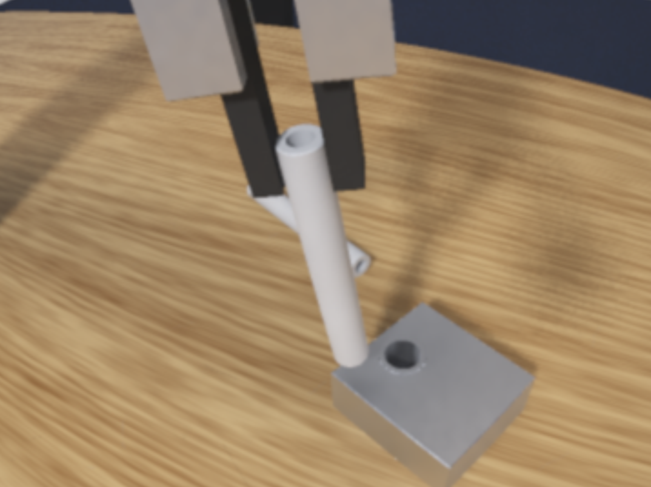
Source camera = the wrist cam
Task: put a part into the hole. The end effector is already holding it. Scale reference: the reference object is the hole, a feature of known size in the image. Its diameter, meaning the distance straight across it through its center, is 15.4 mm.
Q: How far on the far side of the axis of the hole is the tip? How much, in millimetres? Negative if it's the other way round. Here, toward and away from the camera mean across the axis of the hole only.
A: -11
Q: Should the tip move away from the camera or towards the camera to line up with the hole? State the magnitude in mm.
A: 11 mm away
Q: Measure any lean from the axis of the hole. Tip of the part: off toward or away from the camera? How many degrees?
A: Away, 6°
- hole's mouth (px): (402, 354)
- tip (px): (351, 351)
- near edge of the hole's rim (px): (402, 369)
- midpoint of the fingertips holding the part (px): (311, 184)
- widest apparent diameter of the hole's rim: 37 px
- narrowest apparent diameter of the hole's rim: 29 px
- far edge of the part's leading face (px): (352, 337)
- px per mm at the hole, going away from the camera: 1.9
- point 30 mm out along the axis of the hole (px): (407, 304)
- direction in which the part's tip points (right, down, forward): [0.11, 0.68, 0.73]
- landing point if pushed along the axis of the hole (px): (351, 373)
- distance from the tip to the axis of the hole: 23 mm
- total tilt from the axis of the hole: 9°
